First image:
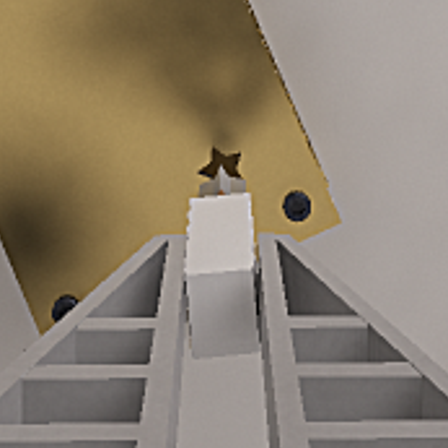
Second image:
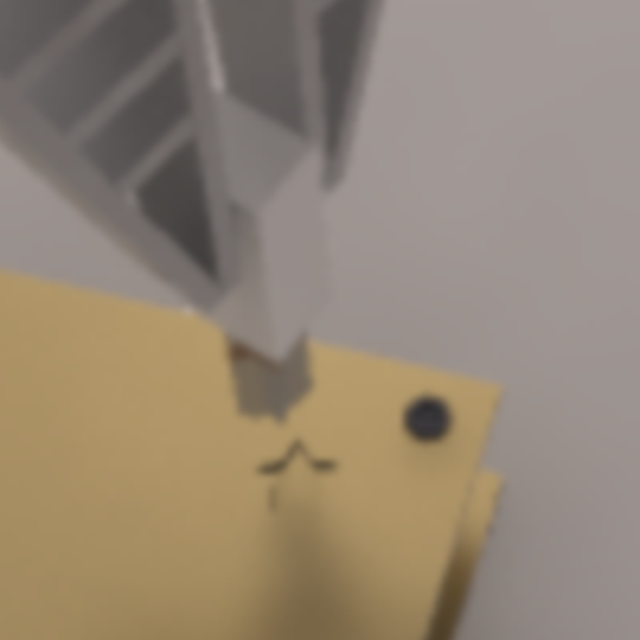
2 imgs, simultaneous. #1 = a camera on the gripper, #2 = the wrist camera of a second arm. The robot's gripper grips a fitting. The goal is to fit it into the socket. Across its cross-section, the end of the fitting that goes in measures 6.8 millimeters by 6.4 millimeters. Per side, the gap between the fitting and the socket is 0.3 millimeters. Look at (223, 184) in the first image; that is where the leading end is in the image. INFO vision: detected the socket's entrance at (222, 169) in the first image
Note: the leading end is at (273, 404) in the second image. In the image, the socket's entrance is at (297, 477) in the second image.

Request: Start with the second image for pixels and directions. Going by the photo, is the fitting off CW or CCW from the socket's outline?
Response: It's off 18.3° CW.

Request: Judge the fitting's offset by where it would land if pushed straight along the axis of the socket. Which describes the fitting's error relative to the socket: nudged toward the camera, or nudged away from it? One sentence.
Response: It's nudged away from the camera.

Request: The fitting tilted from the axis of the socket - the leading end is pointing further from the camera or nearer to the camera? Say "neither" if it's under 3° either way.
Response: neither

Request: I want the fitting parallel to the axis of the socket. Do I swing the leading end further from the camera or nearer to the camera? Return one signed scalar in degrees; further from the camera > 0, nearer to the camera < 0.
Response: -1.4
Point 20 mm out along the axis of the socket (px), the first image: (222, 215)
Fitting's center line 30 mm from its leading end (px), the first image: (222, 278)
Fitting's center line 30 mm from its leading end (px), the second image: (245, 212)
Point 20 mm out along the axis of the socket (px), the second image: (276, 363)
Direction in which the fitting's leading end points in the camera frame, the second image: [-0.02, 0.42, 0.91]
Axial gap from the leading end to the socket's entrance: 11 mm
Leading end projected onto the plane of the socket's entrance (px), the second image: (285, 468)
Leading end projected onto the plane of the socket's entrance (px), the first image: (223, 160)

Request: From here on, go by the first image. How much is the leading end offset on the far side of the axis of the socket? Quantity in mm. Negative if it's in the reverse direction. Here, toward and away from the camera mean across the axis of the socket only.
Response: -1

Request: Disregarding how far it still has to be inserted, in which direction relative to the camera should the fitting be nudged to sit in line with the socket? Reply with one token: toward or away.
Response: away
